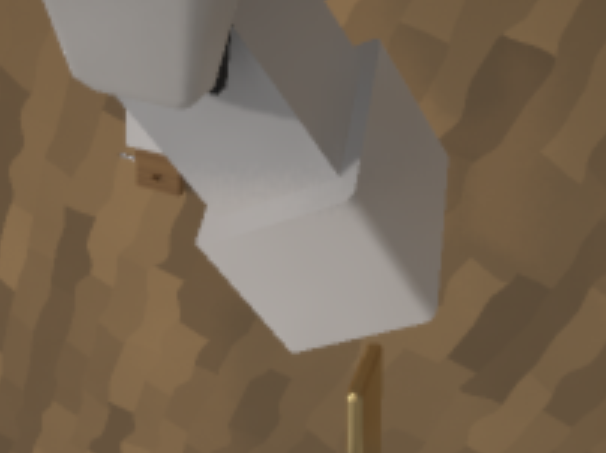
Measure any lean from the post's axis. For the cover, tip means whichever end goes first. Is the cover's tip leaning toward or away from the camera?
It's leaning away from the camera.

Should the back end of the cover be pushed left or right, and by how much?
Right, 27°

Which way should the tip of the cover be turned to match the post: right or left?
Left

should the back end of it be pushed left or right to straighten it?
right

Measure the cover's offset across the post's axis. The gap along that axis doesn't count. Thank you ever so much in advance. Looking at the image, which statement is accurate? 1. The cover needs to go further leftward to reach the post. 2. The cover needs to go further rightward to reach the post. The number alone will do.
1

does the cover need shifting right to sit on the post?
no

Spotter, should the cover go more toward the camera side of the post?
No

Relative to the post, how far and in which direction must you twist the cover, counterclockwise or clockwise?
Twist it 8° clockwise.

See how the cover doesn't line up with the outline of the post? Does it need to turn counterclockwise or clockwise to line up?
clockwise
